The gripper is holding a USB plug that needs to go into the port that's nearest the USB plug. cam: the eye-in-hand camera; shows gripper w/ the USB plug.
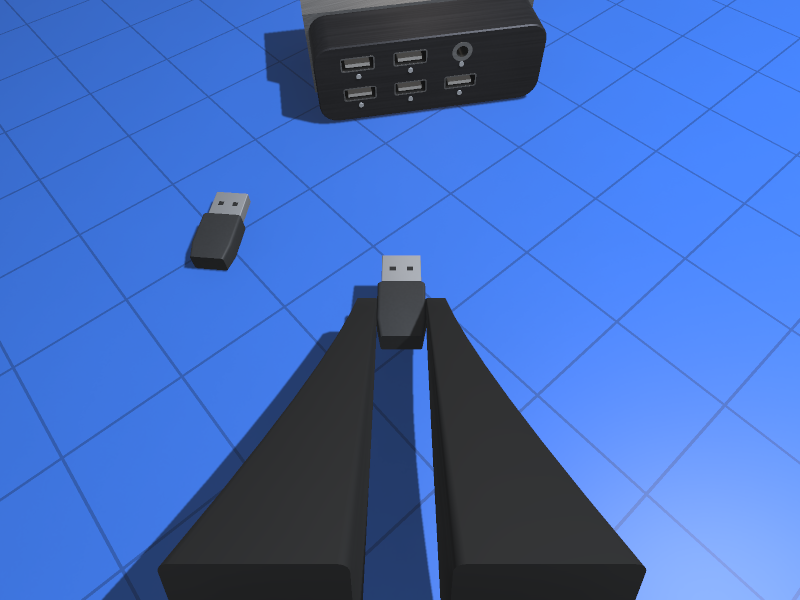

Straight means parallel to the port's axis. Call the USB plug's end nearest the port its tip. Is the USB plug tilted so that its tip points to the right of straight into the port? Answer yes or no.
yes
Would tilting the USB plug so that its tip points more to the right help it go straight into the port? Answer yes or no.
no
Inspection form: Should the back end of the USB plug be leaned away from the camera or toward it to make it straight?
The back end should be leaned 6° away from the camera.
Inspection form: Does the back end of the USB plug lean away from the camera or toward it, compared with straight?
The back end leans 6° toward the camera.
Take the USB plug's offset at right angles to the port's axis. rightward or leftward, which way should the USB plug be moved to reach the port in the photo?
leftward
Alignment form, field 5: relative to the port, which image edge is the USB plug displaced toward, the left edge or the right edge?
Right edge
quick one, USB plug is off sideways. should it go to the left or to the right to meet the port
to the left
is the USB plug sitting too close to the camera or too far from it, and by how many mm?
too close to the camera, 3 mm
